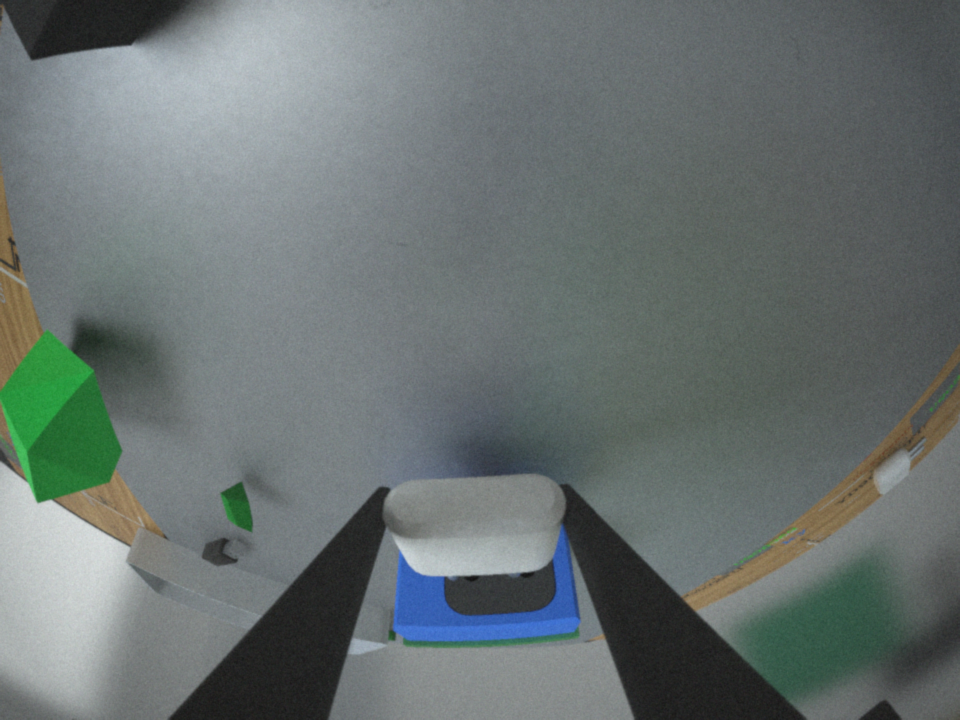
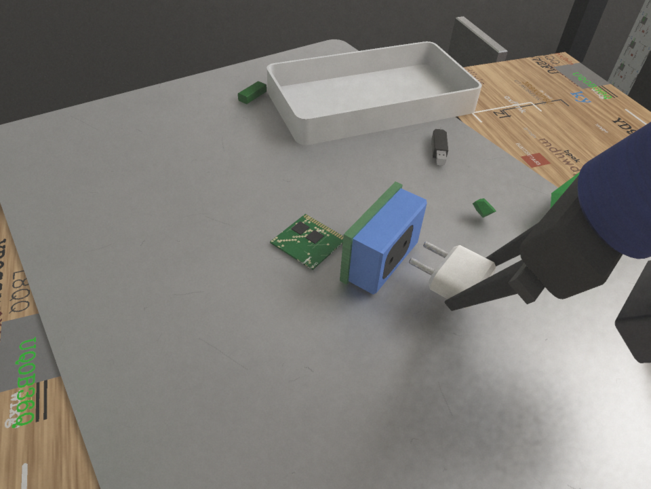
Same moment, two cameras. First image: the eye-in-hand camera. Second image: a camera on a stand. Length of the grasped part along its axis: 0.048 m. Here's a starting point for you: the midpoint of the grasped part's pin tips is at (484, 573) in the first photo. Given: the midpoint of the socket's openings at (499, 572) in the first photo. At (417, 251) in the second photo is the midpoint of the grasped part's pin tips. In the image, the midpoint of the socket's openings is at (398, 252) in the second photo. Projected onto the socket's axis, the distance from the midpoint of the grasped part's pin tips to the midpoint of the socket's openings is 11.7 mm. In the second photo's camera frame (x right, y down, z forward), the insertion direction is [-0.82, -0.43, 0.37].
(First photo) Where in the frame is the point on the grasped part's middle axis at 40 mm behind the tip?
(474, 516)

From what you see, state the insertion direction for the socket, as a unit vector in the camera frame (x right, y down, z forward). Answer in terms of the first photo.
[0.09, 0.77, 0.64]

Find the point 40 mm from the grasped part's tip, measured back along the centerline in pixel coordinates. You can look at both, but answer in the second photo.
(472, 281)

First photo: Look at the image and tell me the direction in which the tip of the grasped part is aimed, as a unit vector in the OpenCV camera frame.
[0.06, 0.77, 0.63]

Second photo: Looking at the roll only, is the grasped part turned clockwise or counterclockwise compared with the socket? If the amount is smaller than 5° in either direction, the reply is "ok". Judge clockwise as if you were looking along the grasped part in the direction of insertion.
ok

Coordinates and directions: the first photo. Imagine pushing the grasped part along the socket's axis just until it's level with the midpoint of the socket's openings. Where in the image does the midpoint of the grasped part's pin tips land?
(487, 584)

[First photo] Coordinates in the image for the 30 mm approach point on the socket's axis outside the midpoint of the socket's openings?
(493, 539)

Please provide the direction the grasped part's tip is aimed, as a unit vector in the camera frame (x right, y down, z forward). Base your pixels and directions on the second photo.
[-0.80, -0.46, 0.38]

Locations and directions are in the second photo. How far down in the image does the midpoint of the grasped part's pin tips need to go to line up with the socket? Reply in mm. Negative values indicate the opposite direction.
5.9

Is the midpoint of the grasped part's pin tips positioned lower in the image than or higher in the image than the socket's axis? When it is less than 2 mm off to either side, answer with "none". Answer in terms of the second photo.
Higher

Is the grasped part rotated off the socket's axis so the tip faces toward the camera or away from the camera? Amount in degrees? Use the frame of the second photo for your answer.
Away, 1°

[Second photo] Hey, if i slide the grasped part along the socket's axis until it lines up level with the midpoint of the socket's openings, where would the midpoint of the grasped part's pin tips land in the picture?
(402, 244)

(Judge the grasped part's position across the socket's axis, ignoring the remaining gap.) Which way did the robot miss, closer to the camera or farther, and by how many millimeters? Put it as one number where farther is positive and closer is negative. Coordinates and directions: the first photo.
-3.3 mm

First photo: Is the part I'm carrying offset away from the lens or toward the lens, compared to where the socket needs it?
It's offset toward the lens.
